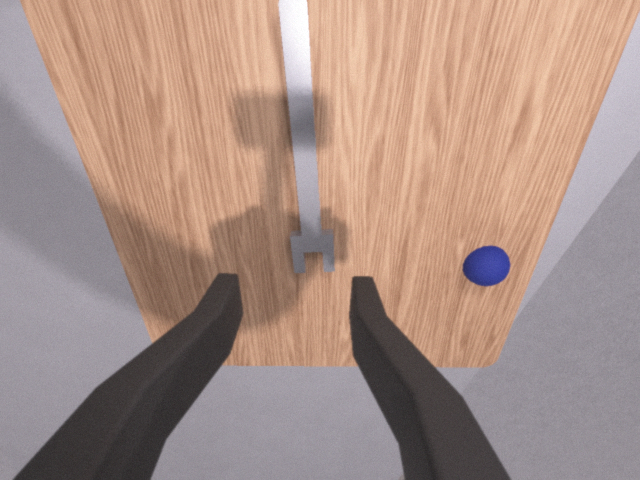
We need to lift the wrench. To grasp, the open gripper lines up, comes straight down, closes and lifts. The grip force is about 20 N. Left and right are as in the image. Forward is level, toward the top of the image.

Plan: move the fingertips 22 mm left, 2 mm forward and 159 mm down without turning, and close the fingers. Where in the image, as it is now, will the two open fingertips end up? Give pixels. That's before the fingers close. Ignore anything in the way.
(258, 170) and (311, 171)

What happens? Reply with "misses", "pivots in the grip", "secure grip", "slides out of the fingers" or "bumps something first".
bumps something first
